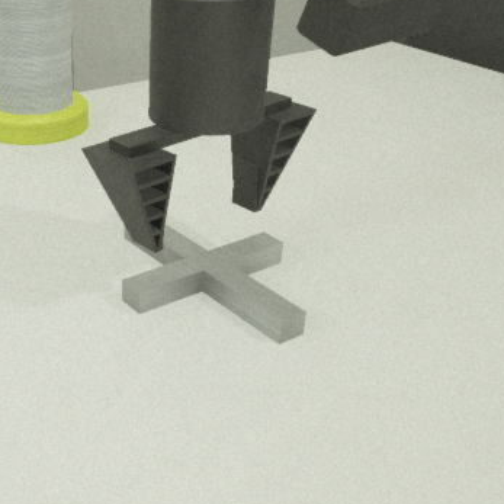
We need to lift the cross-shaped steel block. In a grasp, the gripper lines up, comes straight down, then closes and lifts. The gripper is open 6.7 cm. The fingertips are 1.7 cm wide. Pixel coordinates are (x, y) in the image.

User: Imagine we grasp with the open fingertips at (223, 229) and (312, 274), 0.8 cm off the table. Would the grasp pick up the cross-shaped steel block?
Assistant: Yes
